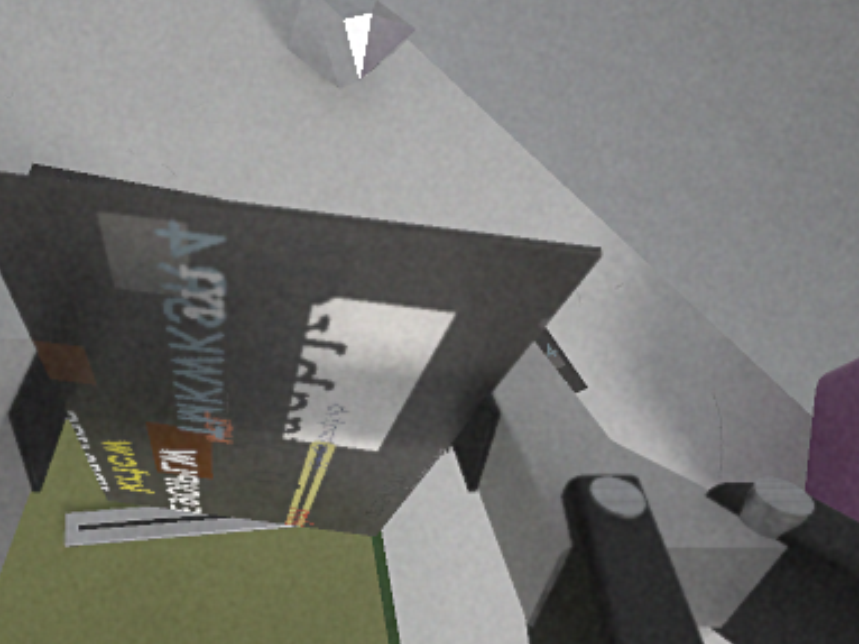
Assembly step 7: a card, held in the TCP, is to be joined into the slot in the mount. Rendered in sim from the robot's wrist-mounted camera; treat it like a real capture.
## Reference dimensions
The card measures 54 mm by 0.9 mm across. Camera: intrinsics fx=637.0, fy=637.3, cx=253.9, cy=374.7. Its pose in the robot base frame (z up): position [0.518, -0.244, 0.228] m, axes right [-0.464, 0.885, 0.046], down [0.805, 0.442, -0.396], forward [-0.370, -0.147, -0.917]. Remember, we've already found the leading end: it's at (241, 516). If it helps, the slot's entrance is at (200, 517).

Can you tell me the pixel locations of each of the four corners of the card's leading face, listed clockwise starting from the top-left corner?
(115, 497), (368, 531), (368, 536), (114, 501)
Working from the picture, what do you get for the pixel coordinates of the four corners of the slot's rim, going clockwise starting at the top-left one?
(83, 524), (313, 505), (313, 510), (83, 530)
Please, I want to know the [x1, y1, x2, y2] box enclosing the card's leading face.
[114, 497, 368, 536]
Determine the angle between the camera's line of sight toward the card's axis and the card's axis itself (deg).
17
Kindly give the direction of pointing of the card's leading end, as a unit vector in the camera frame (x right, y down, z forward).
[-0.05, 0.49, 0.87]
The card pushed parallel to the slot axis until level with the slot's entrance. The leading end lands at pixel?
(239, 531)
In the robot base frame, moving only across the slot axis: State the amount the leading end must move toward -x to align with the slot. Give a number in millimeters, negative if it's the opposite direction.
-1.4
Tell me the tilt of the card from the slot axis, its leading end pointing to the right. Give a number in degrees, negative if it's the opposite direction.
0
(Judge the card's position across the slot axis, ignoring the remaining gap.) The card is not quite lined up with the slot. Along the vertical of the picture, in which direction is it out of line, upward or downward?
Downward
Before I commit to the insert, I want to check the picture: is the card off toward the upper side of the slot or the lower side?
It's off toward the lower side in the picture.
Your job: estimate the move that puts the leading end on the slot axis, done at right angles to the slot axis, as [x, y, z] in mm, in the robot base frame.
[1.4, -9.4, 0.0]
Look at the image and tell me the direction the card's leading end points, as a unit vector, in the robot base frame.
[0.09, 0.04, -0.99]
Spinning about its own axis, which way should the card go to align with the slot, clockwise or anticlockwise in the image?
It should go anticlockwise.
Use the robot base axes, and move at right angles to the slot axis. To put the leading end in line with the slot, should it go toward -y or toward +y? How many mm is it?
9.4 mm -y
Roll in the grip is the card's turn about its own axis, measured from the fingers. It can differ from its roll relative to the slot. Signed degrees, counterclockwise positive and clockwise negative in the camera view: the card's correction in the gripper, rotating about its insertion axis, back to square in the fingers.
7°
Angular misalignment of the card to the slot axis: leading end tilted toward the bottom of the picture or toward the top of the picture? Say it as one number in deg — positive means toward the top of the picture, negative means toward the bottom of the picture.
-6
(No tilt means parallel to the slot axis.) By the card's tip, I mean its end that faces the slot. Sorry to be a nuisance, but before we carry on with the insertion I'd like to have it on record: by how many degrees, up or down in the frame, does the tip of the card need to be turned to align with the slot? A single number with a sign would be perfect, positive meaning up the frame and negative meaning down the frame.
+6°
